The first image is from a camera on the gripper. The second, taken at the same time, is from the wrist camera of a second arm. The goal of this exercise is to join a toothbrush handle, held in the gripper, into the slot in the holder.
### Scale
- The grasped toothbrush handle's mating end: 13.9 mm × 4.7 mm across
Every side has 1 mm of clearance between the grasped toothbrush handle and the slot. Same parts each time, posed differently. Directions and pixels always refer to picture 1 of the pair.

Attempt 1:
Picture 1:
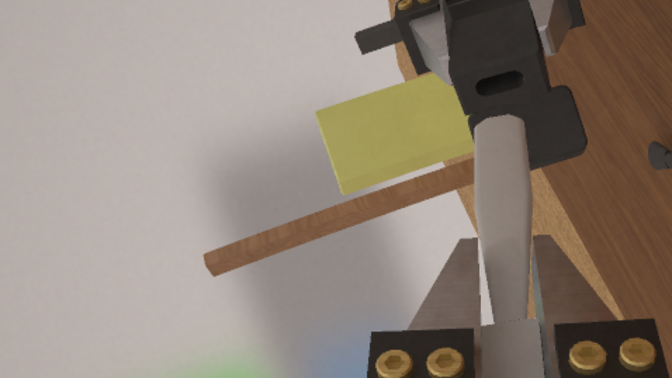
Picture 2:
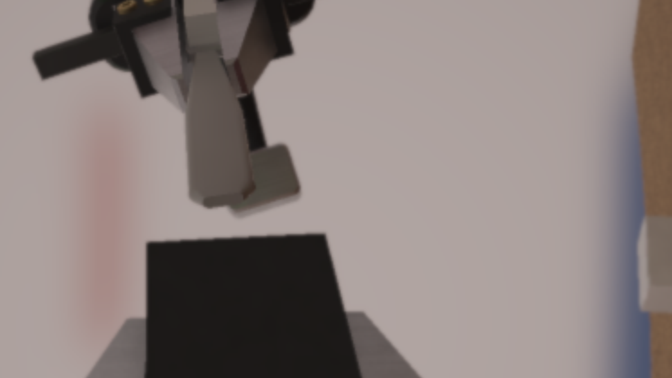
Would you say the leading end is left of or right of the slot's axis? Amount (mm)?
Left, 1.2 mm

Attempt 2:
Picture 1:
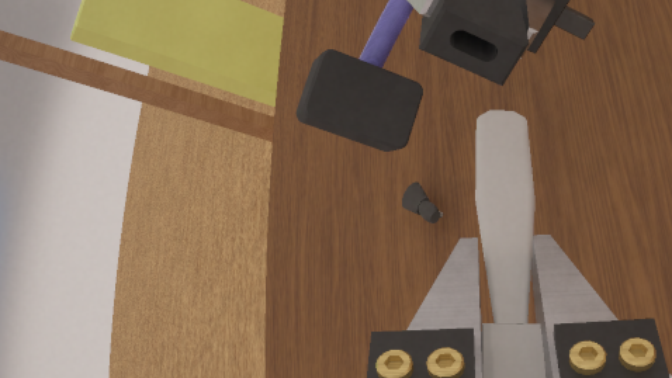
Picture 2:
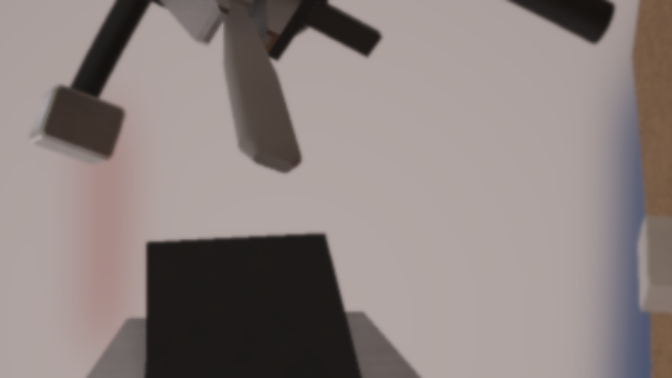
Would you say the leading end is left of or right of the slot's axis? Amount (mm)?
Right, 6.2 mm

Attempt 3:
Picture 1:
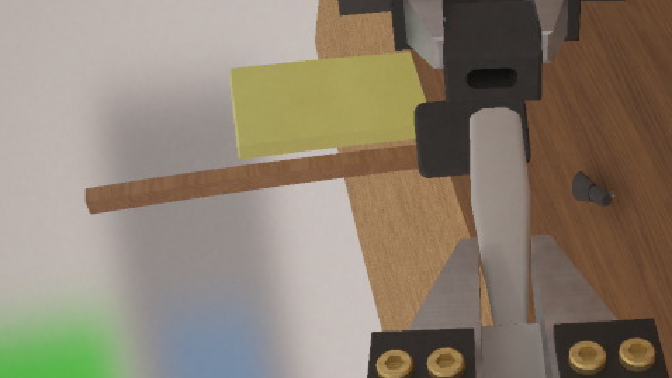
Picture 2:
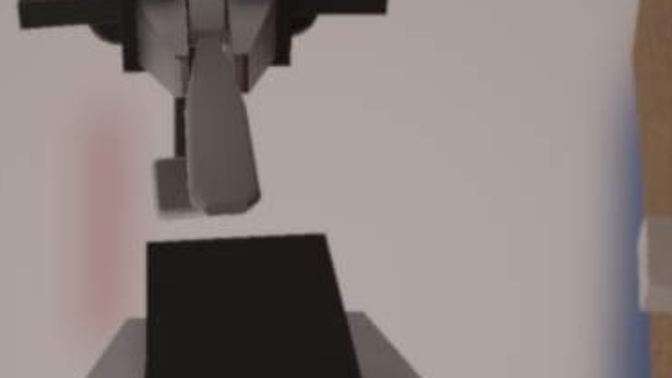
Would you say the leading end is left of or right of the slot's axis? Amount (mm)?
0.0 mm

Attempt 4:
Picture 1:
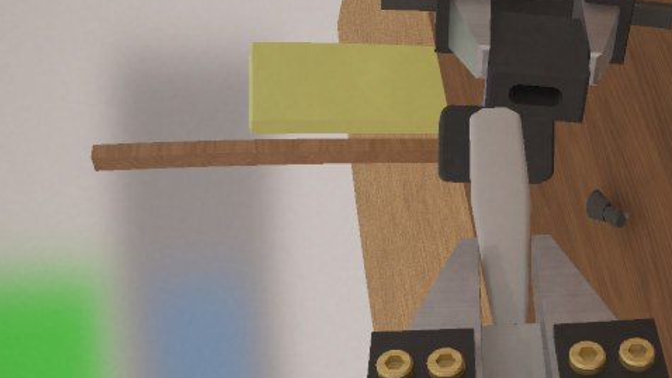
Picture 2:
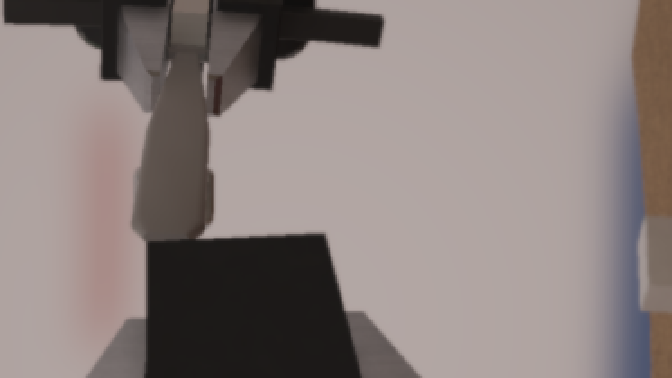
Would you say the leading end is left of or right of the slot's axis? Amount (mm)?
Left, 11.4 mm
